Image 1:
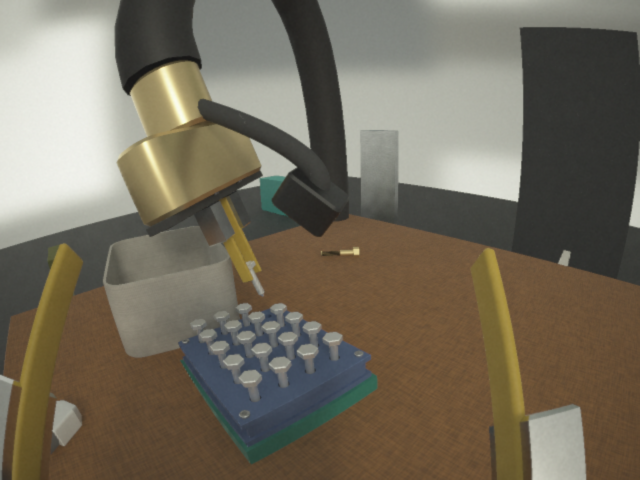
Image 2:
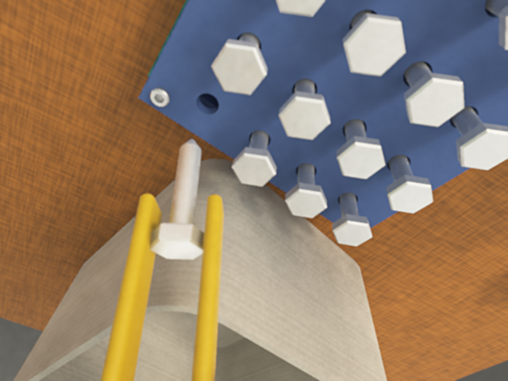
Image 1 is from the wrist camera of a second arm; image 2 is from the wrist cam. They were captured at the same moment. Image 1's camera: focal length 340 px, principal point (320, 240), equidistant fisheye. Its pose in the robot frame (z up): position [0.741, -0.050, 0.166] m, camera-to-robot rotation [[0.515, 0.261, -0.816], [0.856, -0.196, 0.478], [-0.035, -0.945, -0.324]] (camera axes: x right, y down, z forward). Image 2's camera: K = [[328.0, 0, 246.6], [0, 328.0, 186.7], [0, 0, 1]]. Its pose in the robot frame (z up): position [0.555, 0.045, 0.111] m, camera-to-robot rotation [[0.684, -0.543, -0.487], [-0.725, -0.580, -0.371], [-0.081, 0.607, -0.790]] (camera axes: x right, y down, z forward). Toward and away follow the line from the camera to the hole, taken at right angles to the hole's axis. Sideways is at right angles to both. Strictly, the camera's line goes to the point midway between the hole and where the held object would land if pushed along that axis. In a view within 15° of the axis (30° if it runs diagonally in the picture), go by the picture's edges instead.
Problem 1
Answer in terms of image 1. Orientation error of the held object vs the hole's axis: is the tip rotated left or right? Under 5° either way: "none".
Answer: Right

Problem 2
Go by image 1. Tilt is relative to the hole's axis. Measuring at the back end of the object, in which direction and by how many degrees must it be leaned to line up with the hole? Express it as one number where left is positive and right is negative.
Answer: -17°

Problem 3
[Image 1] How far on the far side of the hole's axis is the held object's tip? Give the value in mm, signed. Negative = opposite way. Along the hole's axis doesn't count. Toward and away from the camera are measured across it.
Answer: 0

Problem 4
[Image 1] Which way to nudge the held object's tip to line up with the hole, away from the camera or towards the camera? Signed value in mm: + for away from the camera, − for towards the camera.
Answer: 0
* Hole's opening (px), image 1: (267, 316)
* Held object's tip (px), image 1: (263, 296)
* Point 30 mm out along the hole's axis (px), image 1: (261, 282)
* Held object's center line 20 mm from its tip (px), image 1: (252, 275)
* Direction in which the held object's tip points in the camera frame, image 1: [0.38, 0.88, 0.27]
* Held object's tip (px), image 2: (192, 140)
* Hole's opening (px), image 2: (207, 104)
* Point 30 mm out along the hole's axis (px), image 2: (178, 165)
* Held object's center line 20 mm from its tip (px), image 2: (183, 208)
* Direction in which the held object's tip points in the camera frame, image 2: [0.01, -0.84, 0.54]
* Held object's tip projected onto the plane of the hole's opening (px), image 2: (207, 106)
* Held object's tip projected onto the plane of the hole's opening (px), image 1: (266, 316)
